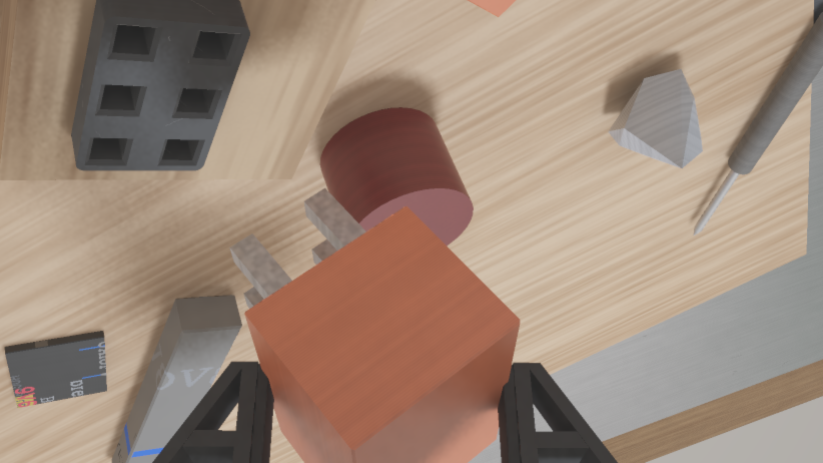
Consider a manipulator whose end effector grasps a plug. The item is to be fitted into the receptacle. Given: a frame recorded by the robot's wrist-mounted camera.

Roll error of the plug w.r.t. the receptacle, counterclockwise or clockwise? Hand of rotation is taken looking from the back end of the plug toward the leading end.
Counterclockwise

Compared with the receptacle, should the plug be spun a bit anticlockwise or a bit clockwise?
clockwise

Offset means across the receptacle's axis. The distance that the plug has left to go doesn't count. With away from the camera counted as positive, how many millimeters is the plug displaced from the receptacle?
7.9 mm

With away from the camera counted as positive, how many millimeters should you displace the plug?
-7.9 mm

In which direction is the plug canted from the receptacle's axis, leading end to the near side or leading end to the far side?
Far side

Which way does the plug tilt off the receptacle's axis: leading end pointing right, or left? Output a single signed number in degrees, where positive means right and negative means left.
-20.3

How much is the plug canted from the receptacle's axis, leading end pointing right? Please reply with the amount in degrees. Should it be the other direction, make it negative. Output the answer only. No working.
-20.3
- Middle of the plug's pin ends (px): [289, 270]
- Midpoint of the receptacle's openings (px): [159, 102]
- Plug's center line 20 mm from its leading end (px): [372, 367]
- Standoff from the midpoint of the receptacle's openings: 3.12 cm
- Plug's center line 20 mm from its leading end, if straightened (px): [326, 393]
